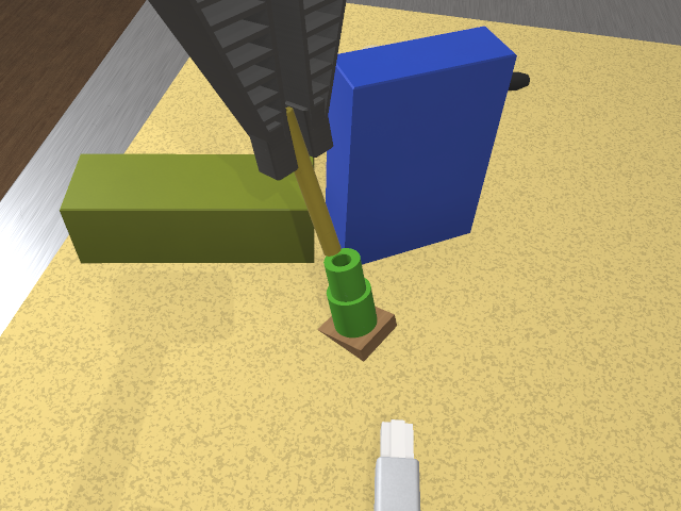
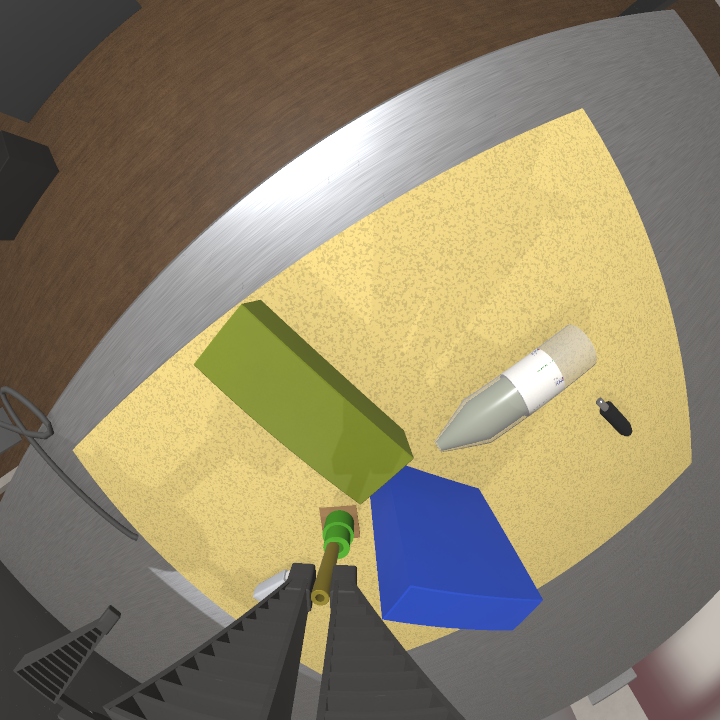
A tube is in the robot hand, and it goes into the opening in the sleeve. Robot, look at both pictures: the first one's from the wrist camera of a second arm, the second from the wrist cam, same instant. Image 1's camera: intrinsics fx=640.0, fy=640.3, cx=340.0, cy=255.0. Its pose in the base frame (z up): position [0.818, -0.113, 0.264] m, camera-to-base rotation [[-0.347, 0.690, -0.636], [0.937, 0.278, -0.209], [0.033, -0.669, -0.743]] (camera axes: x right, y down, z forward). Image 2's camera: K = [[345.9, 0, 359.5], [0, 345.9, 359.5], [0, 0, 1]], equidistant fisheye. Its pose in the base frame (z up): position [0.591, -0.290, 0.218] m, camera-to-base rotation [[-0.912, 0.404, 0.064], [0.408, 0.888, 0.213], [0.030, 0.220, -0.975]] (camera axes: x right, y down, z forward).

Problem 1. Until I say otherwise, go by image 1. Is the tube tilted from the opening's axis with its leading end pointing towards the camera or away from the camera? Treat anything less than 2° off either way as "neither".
towards

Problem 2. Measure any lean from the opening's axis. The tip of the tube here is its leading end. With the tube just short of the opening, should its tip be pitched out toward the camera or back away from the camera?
Back away from the camera

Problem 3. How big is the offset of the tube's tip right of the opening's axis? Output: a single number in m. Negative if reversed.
-0.0029

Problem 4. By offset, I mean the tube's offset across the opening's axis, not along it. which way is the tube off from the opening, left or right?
left

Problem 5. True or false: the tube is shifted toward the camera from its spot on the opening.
False

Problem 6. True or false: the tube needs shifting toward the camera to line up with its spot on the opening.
True

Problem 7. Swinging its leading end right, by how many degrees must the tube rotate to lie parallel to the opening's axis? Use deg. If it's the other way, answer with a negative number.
-6

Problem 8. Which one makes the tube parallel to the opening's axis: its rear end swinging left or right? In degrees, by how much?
6° right

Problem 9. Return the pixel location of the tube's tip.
(332, 250)

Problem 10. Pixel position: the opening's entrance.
(341, 259)

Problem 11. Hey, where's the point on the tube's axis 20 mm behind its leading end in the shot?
(317, 208)

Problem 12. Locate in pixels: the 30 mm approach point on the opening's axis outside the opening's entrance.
(327, 197)

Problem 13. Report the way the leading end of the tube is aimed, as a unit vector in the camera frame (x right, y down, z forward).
[0.28, 0.81, 0.52]

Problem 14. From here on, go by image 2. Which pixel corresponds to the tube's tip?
(332, 547)

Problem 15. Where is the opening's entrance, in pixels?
(336, 548)

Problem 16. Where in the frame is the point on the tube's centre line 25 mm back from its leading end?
(328, 564)

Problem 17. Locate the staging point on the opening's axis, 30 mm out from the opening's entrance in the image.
(332, 576)

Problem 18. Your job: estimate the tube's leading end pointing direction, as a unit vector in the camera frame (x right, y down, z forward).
[0.01, 0.19, 0.98]

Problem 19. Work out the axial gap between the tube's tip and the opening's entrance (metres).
0.0045

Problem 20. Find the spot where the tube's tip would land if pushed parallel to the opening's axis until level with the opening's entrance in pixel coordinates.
(333, 544)

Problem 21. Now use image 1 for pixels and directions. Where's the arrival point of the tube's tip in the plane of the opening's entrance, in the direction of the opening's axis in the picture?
(334, 259)

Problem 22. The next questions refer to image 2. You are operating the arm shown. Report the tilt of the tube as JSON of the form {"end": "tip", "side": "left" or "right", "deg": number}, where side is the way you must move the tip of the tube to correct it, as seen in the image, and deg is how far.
{"end": "tip", "side": "left", "deg": 2}

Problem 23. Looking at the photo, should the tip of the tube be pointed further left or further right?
It should be pointed further left.
